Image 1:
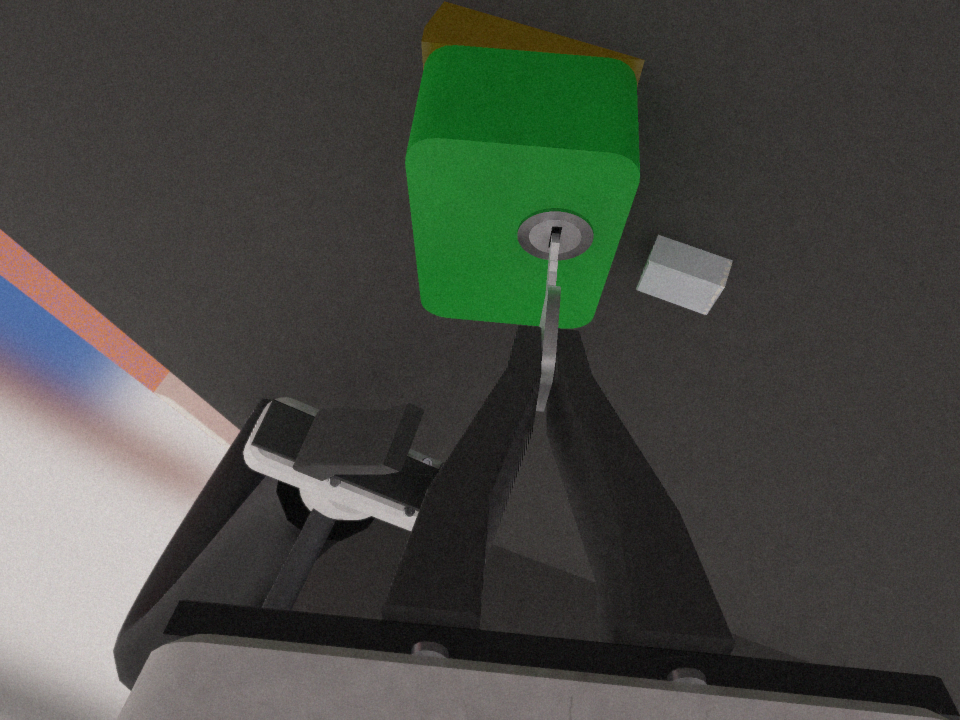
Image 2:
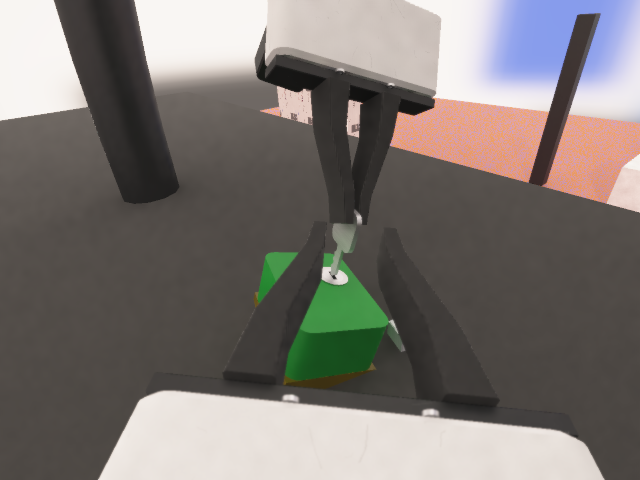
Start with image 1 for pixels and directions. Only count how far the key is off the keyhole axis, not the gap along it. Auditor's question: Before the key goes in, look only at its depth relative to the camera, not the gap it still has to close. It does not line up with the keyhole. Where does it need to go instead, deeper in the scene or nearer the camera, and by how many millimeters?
Deeper in the scene, 0.7 mm
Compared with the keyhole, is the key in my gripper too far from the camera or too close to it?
It's too close to the camera.
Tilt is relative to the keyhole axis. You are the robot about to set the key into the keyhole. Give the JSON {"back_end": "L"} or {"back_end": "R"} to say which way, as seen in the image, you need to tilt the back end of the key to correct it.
{"back_end": "R"}
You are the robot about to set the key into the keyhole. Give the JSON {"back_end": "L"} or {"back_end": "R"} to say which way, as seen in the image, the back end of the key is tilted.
{"back_end": "L"}
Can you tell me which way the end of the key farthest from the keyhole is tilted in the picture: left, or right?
Left
